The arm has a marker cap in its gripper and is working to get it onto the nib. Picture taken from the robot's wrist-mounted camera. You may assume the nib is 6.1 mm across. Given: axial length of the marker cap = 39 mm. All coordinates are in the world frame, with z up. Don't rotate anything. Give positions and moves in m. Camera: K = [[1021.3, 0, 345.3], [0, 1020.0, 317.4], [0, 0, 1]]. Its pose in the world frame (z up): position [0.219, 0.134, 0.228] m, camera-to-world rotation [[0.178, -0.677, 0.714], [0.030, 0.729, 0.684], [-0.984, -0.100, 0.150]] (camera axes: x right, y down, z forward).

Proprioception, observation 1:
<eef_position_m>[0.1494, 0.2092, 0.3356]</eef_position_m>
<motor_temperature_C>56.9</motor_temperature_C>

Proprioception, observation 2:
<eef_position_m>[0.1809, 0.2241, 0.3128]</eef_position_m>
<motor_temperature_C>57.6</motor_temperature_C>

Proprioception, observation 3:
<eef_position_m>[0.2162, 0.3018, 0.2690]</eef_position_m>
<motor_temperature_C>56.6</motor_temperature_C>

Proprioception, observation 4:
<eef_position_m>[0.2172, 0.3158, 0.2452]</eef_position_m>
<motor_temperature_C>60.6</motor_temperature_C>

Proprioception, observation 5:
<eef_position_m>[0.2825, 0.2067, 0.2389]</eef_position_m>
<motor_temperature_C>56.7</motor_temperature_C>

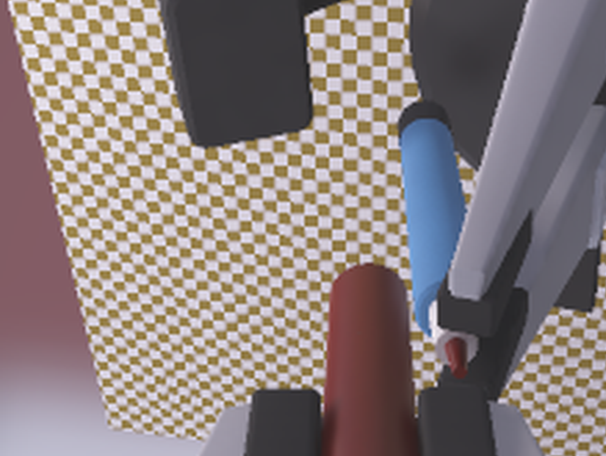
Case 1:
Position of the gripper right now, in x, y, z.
[0.2825, 0.2067, 0.2389]
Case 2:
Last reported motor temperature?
56.7 C
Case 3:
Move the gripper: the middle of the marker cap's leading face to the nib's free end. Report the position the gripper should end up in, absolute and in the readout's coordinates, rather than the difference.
[0.2837, 0.2189, 0.2279]
